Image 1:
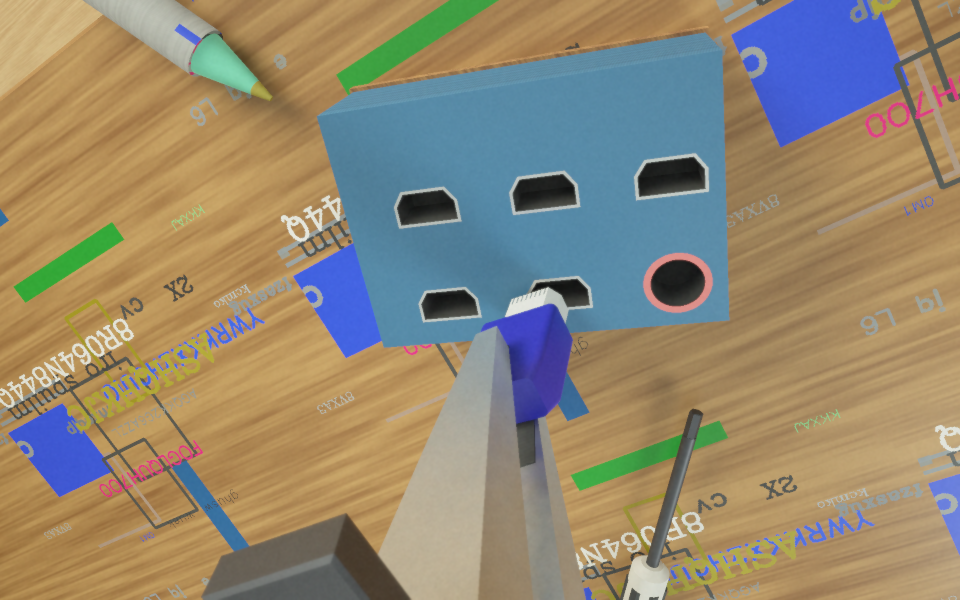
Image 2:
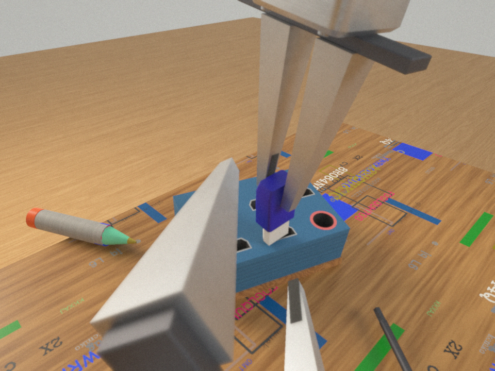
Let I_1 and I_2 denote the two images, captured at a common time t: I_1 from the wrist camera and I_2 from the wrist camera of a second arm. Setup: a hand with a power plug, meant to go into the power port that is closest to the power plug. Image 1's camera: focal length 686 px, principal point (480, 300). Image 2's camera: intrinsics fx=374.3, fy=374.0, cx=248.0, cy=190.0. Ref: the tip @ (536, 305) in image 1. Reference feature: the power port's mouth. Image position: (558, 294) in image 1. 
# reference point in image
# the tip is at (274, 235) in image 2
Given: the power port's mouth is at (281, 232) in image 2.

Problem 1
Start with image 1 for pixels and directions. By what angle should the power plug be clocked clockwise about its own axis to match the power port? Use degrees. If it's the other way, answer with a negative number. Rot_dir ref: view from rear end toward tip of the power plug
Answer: 16

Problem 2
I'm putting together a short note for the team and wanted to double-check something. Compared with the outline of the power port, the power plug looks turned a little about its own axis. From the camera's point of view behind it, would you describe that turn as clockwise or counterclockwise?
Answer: Counterclockwise

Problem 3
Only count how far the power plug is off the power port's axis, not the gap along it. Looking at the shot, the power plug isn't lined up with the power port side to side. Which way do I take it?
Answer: Right

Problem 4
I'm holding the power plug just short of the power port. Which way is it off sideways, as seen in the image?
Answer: Left.

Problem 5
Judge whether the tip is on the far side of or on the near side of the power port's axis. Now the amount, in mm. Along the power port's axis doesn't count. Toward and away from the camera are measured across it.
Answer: 3.9 mm to the far side

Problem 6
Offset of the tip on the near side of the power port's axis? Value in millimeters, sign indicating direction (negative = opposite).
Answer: -3.9

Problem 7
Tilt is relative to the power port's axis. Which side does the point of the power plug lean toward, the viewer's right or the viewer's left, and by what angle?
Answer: The viewer's right, 4°

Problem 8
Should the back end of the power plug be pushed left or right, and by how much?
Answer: Right, 4°
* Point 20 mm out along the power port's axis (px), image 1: (554, 328)
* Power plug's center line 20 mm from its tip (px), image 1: (524, 340)
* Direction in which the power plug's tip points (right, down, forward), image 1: [0.22, -0.48, 0.85]
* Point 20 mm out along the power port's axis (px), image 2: (284, 211)
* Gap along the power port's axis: 1.9 mm
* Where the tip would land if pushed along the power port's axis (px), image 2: (273, 237)
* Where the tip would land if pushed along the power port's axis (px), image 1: (536, 302)
